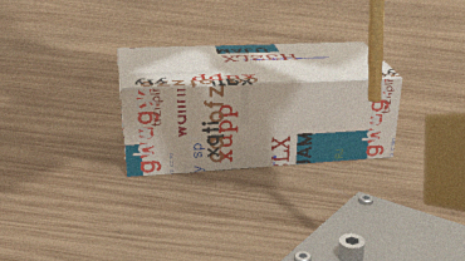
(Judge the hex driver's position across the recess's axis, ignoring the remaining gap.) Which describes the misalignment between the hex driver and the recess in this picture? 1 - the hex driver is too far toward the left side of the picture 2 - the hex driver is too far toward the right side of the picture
2

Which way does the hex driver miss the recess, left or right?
right

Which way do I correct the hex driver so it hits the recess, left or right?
left

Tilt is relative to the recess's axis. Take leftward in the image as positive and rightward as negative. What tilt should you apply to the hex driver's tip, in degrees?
4°

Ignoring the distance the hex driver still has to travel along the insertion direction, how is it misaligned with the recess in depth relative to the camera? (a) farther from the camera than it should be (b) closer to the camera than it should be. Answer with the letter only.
a
